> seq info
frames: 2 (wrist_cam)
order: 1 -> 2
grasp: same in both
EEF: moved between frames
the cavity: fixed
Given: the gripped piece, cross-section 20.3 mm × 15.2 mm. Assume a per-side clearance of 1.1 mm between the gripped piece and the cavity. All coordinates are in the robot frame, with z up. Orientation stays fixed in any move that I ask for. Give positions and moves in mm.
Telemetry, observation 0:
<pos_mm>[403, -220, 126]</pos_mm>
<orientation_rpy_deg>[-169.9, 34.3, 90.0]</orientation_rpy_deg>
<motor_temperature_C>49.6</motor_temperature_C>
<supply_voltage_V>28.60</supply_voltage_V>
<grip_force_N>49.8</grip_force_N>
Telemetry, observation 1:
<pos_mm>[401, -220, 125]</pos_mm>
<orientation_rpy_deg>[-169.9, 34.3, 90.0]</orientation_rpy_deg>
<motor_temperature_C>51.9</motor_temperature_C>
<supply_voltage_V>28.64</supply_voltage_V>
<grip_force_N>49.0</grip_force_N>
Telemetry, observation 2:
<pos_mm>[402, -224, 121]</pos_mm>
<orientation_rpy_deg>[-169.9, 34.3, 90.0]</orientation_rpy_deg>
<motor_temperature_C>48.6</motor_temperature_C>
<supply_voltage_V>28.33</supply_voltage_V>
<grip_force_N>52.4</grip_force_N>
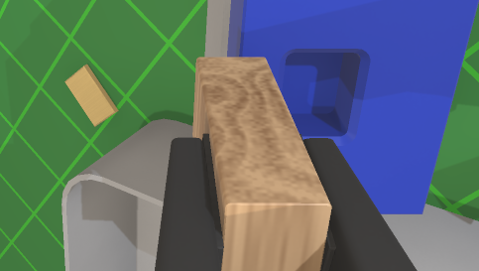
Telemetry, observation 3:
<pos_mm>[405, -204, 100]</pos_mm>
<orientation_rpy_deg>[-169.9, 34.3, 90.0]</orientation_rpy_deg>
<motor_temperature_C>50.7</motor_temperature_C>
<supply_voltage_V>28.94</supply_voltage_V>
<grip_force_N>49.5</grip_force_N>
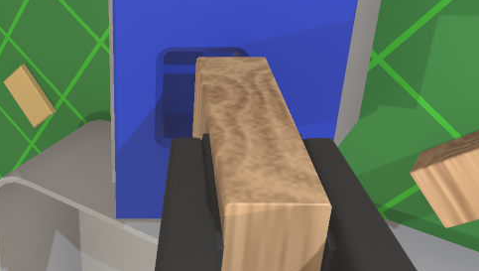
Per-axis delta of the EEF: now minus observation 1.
[4, 16, -25]
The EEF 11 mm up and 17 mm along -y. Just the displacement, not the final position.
[0, -17, 11]
